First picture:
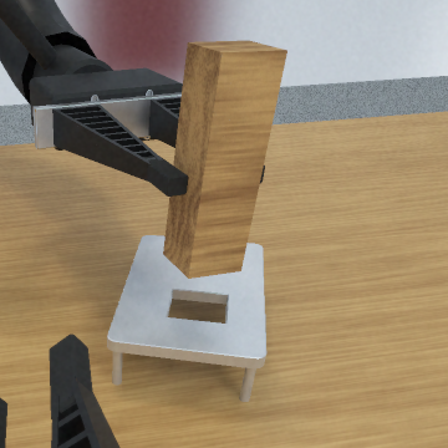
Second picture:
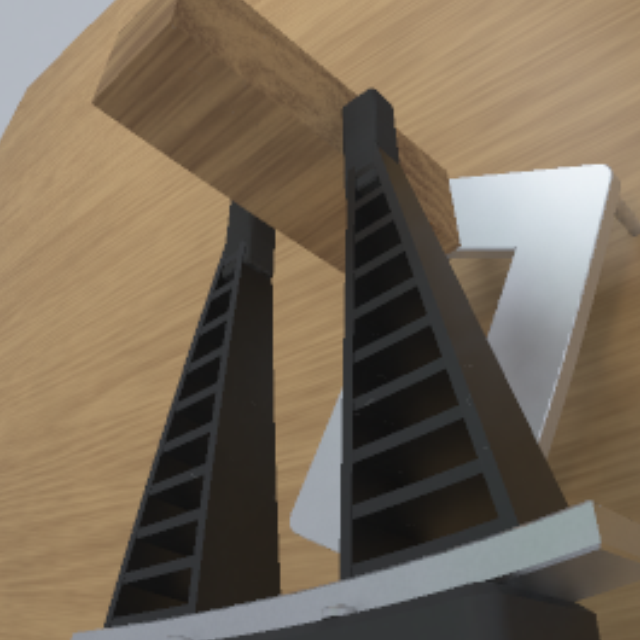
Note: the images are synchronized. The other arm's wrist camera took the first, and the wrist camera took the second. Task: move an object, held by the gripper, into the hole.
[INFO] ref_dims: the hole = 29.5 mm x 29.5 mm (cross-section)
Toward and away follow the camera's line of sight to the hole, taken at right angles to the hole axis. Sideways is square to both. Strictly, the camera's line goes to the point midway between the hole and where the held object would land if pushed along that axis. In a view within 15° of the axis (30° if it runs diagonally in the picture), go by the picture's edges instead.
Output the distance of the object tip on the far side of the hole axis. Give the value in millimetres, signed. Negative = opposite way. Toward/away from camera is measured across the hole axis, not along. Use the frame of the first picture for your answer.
-5
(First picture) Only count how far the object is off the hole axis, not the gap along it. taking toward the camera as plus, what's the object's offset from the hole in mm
+5 mm
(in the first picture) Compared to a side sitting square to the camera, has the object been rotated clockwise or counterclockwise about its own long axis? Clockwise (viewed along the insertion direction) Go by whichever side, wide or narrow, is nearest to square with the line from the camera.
Counterclockwise
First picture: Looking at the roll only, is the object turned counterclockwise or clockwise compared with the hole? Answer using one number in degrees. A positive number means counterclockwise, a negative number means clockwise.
31
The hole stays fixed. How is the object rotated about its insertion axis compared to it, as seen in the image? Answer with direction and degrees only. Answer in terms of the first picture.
counterclockwise 31 degrees
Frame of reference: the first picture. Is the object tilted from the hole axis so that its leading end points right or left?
Left
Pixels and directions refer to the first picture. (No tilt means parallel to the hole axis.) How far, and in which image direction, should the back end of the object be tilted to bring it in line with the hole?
2° to the left
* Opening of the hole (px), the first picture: [198, 305]
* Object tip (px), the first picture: [201, 262]
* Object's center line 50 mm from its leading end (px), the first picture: [218, 156]
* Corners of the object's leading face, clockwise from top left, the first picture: [163, 254], [212, 247], [241, 271], [188, 278]
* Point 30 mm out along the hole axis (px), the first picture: [205, 252]
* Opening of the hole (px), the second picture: [460, 293]
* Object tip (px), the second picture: [413, 232]
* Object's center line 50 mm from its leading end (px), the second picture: [279, 132]
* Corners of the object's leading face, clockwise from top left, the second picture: [372, 220], [447, 171], [461, 246], [378, 295]
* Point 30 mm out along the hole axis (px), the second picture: [396, 243]
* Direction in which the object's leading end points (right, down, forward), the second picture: [0.67, 0.53, 0.52]
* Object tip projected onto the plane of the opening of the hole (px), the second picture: [469, 277]
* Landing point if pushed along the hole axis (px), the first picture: [194, 309]
